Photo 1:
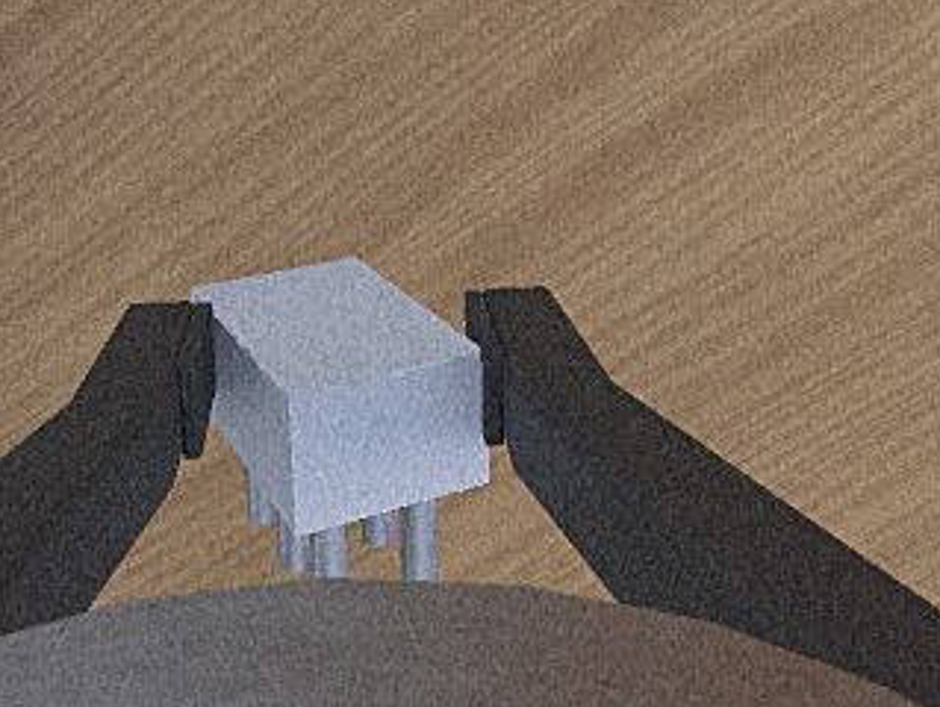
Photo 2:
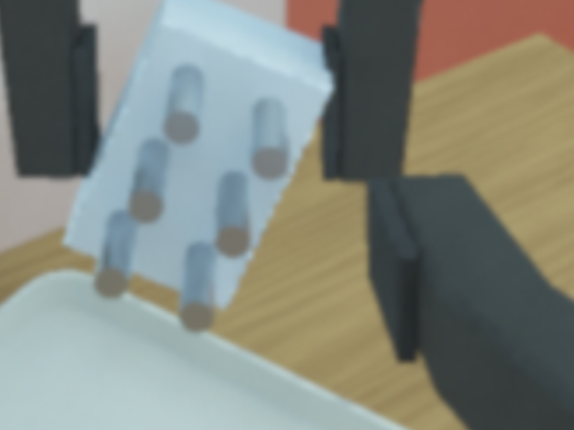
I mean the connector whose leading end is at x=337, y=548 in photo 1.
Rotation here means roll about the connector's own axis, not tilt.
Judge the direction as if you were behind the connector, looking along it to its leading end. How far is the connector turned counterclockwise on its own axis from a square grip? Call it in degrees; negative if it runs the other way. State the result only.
23
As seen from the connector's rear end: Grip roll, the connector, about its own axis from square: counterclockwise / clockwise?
counterclockwise
